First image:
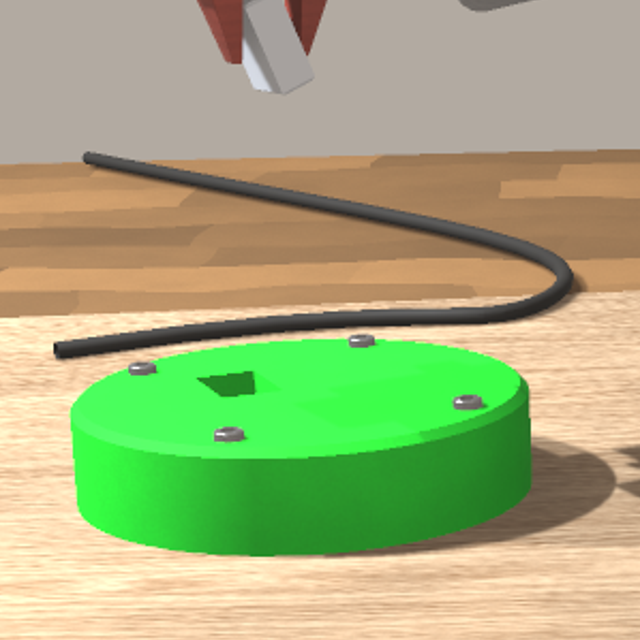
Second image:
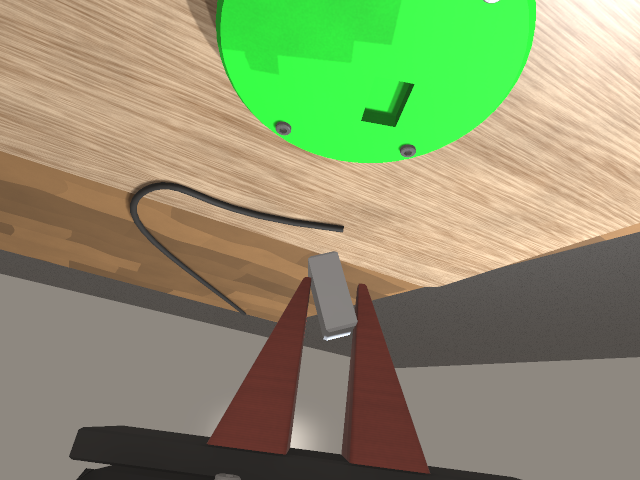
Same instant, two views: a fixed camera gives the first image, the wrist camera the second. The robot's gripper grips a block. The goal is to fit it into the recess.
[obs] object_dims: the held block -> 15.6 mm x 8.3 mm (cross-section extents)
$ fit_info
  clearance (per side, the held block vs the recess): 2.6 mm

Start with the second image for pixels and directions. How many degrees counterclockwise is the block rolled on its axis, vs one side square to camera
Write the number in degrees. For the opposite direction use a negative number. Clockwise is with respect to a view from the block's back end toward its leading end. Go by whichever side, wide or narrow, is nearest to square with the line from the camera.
-7

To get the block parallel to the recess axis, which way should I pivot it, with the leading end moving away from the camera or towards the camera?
away

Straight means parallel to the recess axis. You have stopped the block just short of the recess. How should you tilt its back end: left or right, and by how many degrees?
Left, 21°

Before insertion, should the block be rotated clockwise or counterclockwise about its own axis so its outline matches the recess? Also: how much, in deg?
clockwise, 5 deg

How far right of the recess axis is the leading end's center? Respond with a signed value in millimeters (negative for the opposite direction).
-16

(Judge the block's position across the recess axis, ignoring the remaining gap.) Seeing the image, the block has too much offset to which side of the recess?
The left

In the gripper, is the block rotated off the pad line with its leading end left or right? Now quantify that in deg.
left, 21 deg

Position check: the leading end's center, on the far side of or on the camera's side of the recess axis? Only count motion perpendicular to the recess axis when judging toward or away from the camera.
far side
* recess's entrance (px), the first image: (238, 384)
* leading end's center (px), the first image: (285, 85)
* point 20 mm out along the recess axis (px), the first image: (232, 294)
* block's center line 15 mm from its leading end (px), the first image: (257, 21)
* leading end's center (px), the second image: (321, 262)
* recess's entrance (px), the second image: (386, 103)
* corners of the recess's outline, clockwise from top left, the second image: (375, 76), (414, 84), (395, 127), (360, 120)
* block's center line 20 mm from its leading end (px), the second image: (339, 329)
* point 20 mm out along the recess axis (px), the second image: (383, 147)
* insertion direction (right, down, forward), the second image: [0.12, -0.89, 0.43]
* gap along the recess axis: 63 mm
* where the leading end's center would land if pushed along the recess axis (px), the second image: (341, 103)
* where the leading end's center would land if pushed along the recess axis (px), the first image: (301, 371)
